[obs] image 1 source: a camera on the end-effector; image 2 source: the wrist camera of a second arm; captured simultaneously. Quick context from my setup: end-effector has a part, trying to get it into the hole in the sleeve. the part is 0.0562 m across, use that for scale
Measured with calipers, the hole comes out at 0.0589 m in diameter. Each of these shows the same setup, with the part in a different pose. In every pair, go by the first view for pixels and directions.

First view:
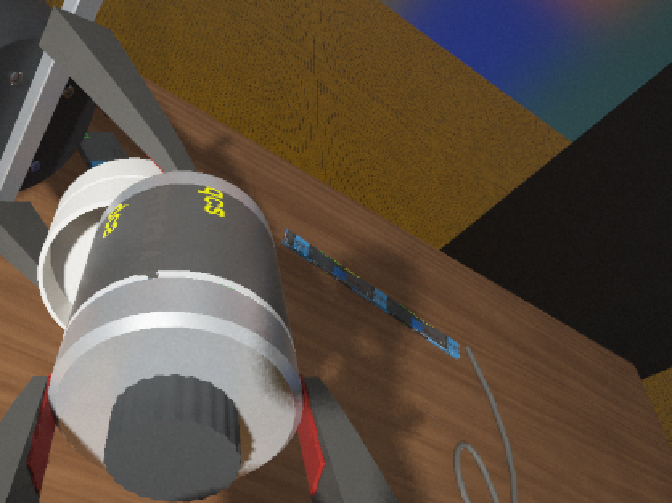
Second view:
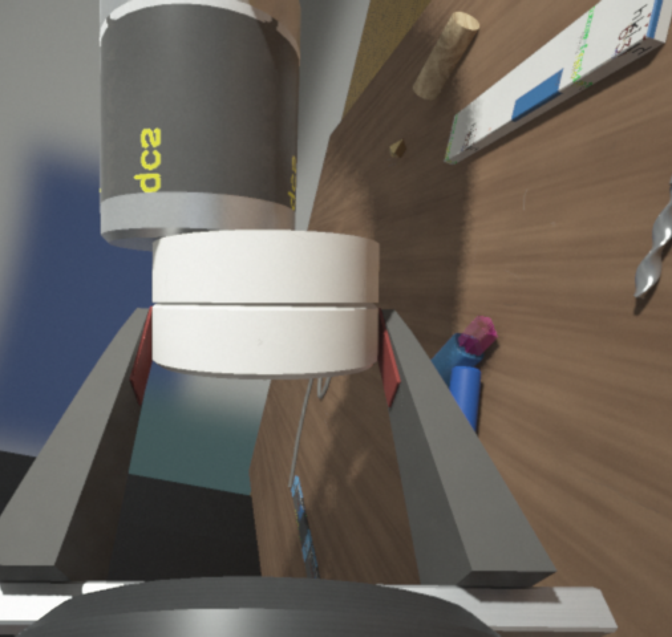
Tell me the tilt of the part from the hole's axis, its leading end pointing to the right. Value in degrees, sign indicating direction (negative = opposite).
1.9

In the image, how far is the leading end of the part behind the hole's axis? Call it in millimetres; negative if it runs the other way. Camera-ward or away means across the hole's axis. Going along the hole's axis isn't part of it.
-13.5

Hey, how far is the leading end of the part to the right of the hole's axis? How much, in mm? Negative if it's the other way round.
16.0
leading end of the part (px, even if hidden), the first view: (183, 257)
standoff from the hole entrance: 1.0 mm

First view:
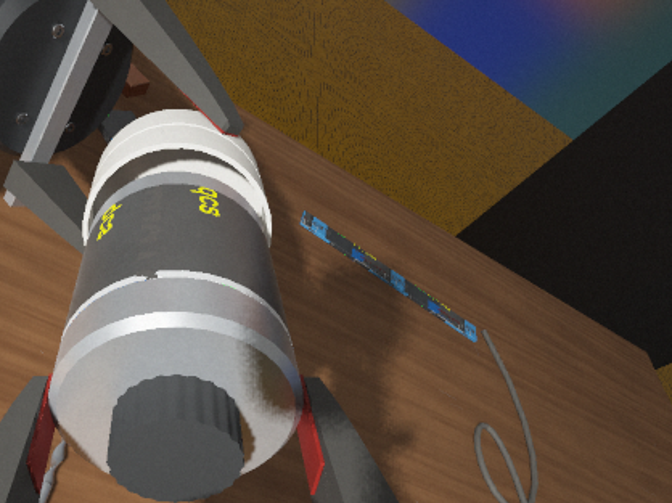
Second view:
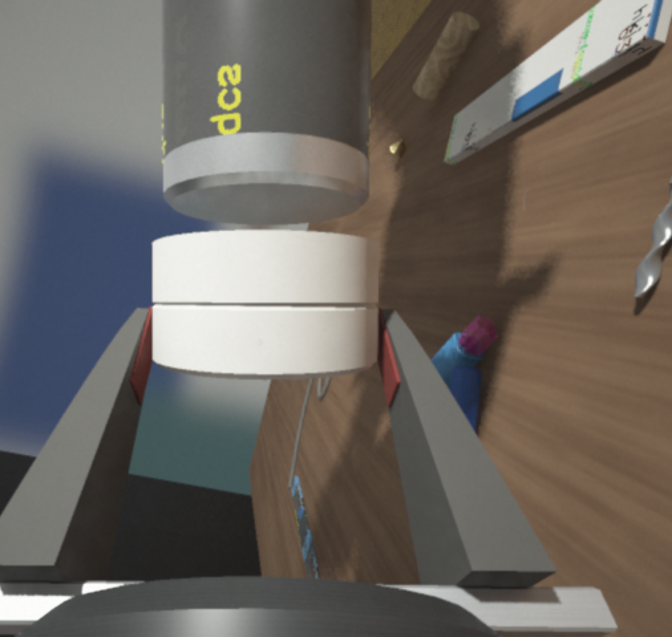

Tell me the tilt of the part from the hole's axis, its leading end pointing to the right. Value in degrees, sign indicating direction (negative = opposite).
0.0

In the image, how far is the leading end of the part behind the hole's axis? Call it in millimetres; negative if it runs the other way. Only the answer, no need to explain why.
0.0

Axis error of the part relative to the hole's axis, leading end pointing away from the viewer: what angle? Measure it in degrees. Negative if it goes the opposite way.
0.0

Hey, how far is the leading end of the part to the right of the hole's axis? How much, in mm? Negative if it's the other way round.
0.0
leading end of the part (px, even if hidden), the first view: (177, 257)
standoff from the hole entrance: 11.1 mm

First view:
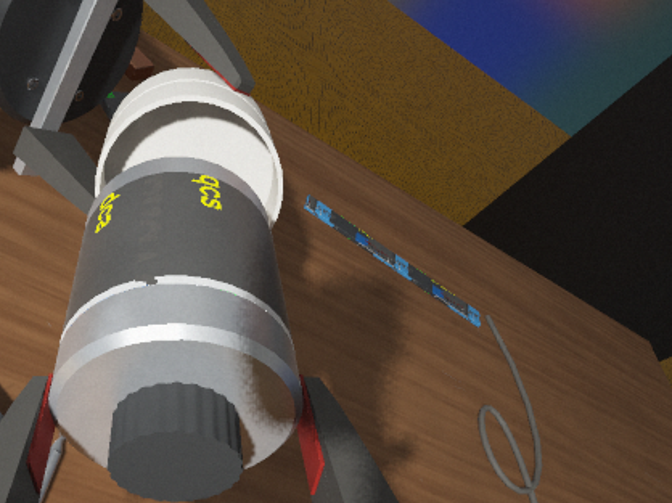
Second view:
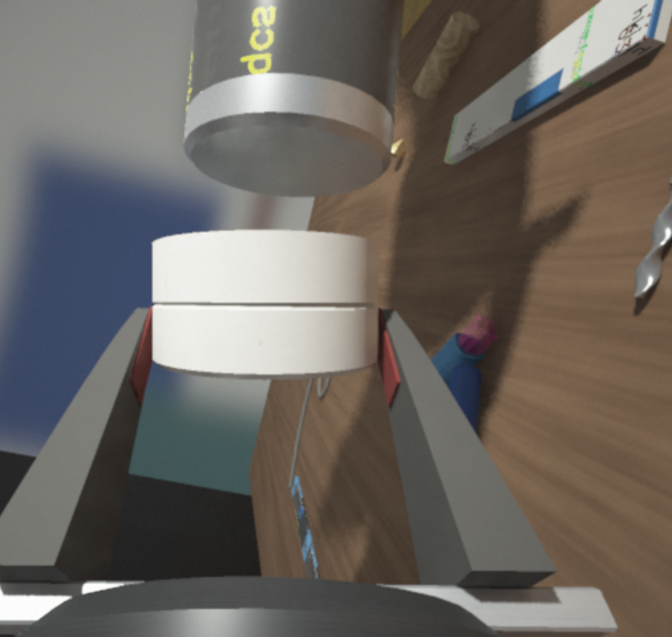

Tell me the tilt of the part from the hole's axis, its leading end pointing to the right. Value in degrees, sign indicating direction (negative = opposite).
0.3

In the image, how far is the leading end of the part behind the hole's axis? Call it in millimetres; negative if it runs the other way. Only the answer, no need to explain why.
4.1

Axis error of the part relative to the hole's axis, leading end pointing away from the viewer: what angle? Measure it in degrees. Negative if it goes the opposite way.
-5.2

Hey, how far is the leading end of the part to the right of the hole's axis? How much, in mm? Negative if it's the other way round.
-3.7
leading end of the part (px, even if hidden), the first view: (177, 243)
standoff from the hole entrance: 21.8 mm

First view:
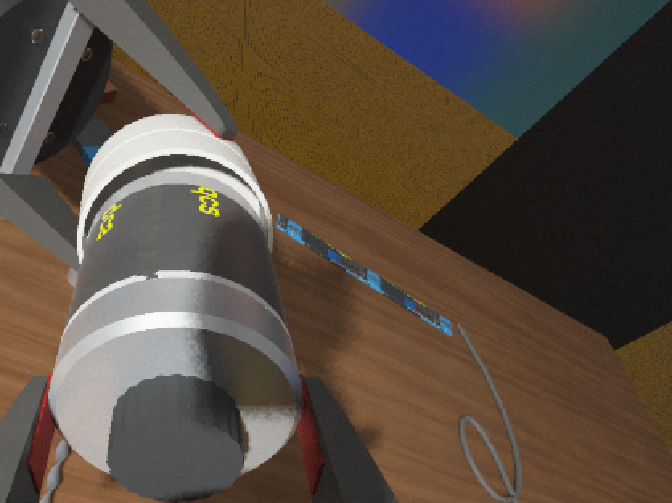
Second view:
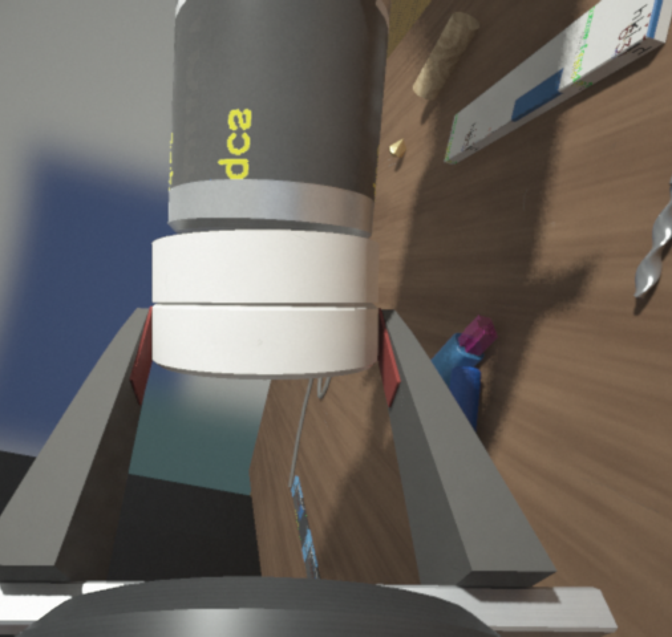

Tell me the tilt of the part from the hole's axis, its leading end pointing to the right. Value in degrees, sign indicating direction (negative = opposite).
4.6

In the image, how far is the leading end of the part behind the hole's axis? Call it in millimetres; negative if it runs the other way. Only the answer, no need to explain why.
1.3

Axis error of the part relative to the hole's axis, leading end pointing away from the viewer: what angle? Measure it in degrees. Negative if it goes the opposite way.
-0.1
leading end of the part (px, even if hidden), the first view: (177, 257)
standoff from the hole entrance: 2.7 mm

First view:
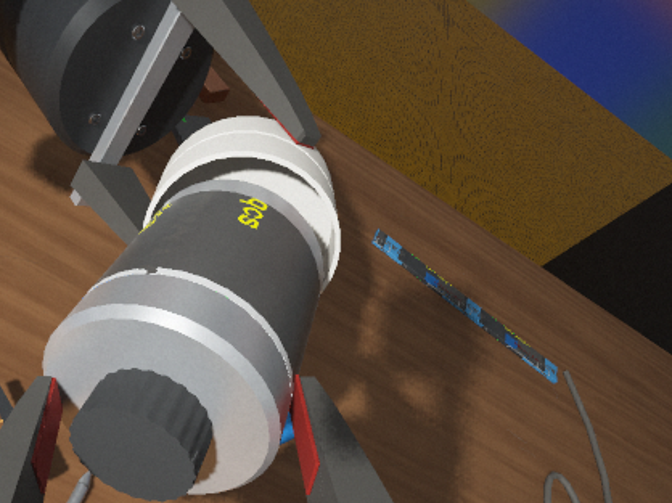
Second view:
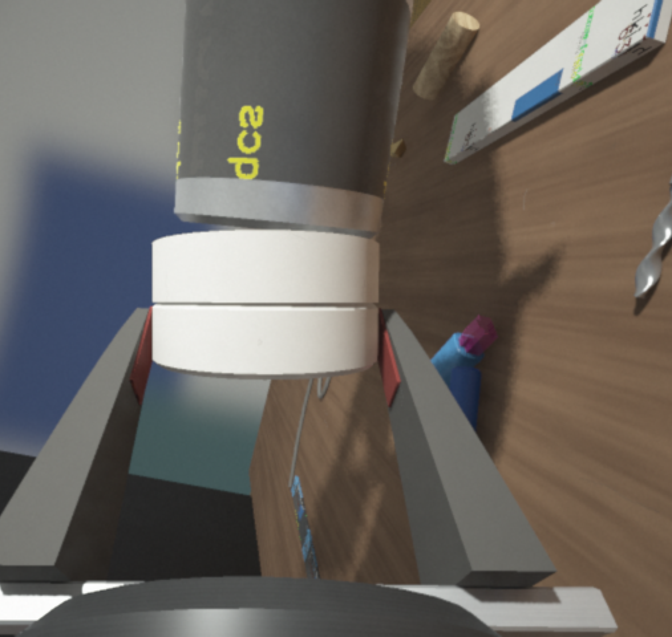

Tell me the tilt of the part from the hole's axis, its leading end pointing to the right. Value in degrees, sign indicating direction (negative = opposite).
11.0

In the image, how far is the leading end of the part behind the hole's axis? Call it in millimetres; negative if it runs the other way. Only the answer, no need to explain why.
2.6

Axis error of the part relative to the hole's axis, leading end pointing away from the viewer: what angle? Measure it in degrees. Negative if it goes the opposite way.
0.5

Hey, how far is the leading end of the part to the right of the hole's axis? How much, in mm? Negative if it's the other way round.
-1.3
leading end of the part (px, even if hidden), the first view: (232, 267)
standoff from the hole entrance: 5.1 mm
